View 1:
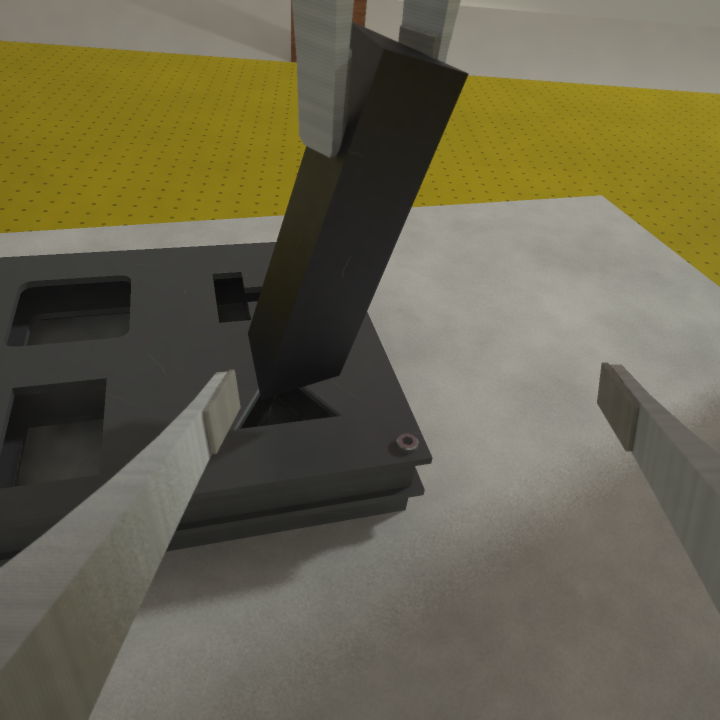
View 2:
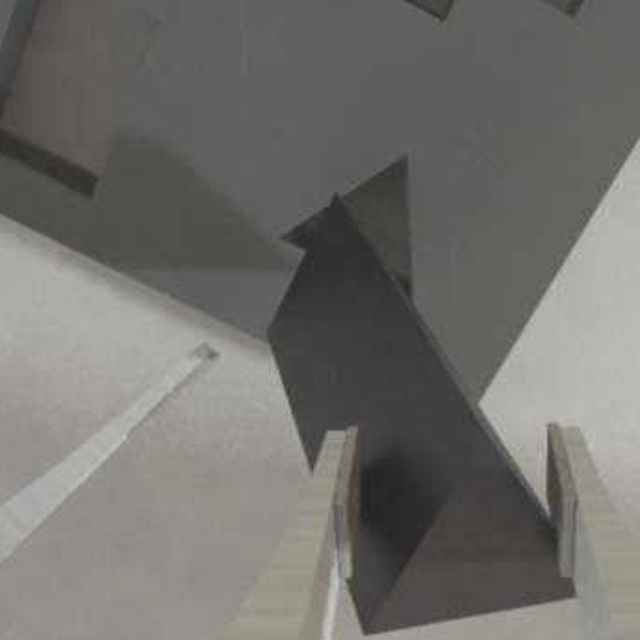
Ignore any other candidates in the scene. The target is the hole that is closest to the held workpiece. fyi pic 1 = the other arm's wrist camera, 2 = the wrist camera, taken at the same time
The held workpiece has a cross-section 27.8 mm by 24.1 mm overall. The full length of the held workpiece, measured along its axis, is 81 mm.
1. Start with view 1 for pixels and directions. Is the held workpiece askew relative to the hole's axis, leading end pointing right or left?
Left

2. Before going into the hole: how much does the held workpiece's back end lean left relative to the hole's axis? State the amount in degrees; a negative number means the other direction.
-16

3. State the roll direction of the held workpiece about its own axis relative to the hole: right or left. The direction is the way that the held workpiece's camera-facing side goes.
Right

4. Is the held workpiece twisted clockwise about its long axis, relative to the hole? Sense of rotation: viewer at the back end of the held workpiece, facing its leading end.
No

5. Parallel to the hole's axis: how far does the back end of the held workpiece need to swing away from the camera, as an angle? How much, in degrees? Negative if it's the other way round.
-5

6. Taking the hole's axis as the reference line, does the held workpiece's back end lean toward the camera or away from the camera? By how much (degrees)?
Away, 5°

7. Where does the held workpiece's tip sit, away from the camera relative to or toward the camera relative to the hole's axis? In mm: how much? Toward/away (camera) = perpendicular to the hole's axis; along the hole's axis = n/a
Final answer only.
Toward, 4.7 mm

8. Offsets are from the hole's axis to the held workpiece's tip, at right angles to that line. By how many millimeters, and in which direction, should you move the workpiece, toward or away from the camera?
4.7 mm away from the camera
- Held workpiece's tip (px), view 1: x=283, y=368
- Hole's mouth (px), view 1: x=283, y=400
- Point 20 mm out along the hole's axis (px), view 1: x=283, y=346
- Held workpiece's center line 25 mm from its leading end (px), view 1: x=312, y=288
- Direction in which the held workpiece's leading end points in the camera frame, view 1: [-0.35, 0.78, 0.52]
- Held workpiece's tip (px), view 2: x=341, y=280
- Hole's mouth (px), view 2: x=363, y=235
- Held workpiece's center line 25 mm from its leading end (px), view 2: x=372, y=342
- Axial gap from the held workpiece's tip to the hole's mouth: 16.5 mm
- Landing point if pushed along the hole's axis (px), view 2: x=348, y=254
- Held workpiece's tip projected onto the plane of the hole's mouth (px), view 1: x=283, y=412

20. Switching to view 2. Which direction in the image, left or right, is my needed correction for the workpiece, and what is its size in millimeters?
Right, 1.7 mm
